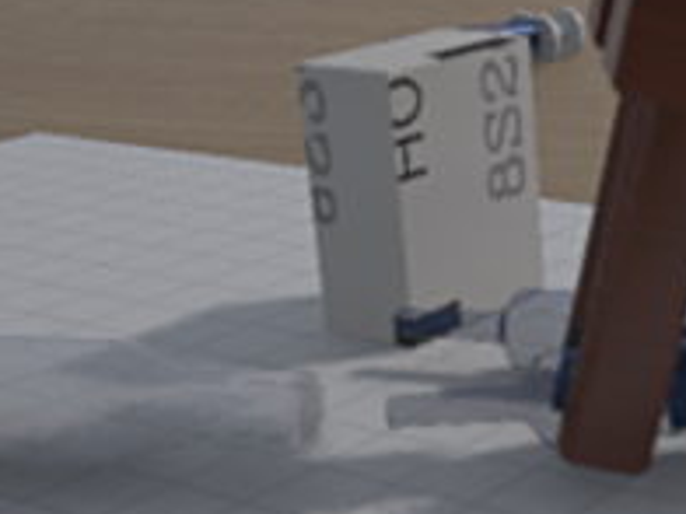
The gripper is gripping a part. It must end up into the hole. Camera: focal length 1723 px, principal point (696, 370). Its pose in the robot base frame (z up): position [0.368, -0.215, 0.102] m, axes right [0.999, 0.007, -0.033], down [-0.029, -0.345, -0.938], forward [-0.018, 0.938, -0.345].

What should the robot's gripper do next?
Tilt the part's tail end 7° down in the image and 17° towards the camera, pivoting on its tip. Move the part 4.0 mm towards the camera. Then push it straight in.
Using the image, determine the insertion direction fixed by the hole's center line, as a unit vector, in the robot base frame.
[-0.98, 0.19, 0.00]
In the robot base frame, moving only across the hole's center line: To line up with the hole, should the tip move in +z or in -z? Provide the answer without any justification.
+z
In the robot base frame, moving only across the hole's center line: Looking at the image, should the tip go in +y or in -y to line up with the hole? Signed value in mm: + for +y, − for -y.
-3.8
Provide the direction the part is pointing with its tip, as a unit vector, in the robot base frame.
[-0.99, -0.13, -0.01]
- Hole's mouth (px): (309, 412)
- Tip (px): (387, 412)
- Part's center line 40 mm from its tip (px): (662, 390)
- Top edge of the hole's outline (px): (310, 385)
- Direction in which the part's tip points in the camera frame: [-0.99, 0.08, -0.10]
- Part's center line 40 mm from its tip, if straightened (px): (657, 424)
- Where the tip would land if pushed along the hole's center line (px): (320, 409)
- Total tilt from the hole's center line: 18°
